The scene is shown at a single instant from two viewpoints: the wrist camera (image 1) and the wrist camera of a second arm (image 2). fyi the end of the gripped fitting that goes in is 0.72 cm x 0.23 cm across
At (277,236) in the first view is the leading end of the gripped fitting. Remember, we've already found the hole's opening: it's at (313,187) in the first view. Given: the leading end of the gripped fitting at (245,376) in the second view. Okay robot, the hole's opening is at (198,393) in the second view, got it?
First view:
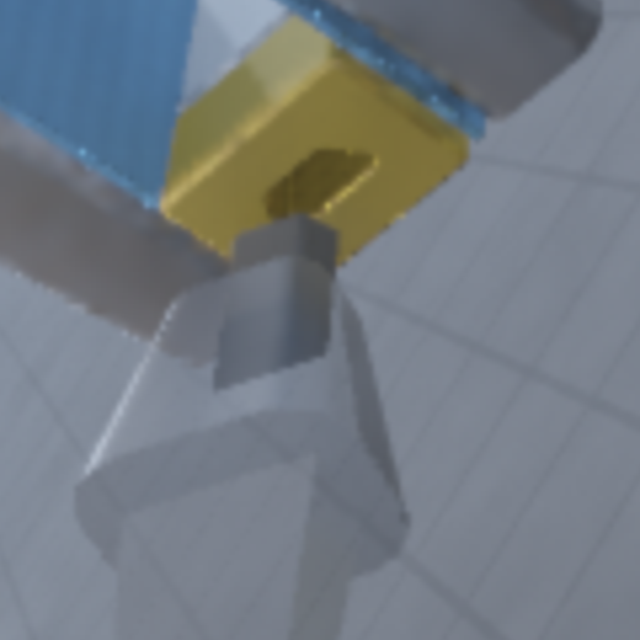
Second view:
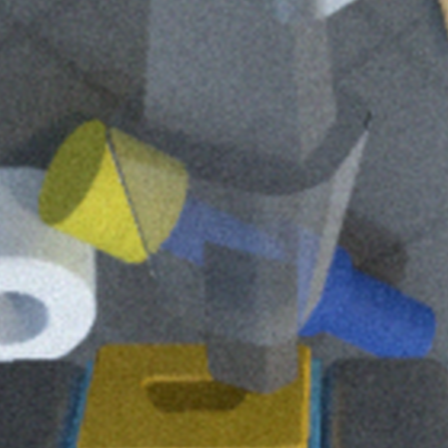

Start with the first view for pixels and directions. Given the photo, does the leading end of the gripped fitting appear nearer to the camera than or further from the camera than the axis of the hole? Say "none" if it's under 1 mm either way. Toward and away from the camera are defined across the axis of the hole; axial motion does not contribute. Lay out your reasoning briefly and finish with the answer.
The first view: tip at (277,236), hole at (313,187)
The second view: tip at (245,376), hole at (198,393)
Let g be the gap along the axis, d the offset away from the first view's camera, and s the offset to the right in the first view
s ≈ -1.7 mm
In the first view it looks 3.1 mm out along the axis: 0.65 g + 0.76 d + 0.01 s = 3.1
In the second view it looks 3.4 mm across the axis (right is positive): 0.87 d - 0.49 s = 3.4
Solving: g = 1.3 mm, d = 3.0 mm
Final answer: Further
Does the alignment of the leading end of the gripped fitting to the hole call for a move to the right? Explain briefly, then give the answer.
Tip at (277,236), hole at (313,187)
Gap along the axis ≈ 1.3 mm
Pushed straight in, it lands at (279,222)
Its miss has a component of 29.5 px to the left
Scale that way ≈ 16.88 px/mm
Offset = 29.5 / 16.88 = 1.7 mm
Final answer: Yes
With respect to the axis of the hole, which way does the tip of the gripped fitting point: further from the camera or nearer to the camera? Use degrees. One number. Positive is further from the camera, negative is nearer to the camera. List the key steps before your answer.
If it were straight, the gripped fitting would be seen about 41° from end-on
It's seen about 41° from end-on
Its rear end leans 41 - 41 = 0°
Final answer: 0
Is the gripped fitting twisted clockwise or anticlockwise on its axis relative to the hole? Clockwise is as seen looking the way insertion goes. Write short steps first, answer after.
Across its tip, its midline runs from (224,254) to (331,218)
Matched to the hole, that would run from (239,268) to (317,203)
So it's rolled about 22° clockwise
Final answer: Clockwise
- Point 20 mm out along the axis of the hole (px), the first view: (286,432)
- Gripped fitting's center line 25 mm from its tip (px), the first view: (236,560)
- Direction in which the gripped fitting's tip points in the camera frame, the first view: [-0.03, -0.54, 0.84]
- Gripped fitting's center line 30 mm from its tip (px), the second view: (238,19)
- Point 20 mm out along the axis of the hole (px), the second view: (189,167)
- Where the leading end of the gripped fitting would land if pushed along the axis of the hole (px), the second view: (246,390)
